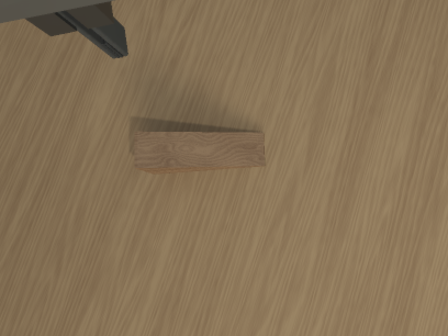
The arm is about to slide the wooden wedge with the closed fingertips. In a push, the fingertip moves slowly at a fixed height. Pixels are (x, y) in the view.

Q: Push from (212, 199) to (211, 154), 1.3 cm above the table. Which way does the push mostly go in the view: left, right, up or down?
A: up

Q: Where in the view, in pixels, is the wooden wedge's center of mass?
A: (188, 152)

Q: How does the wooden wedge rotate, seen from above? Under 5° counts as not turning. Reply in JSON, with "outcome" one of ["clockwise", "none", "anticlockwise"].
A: {"outcome": "anticlockwise"}
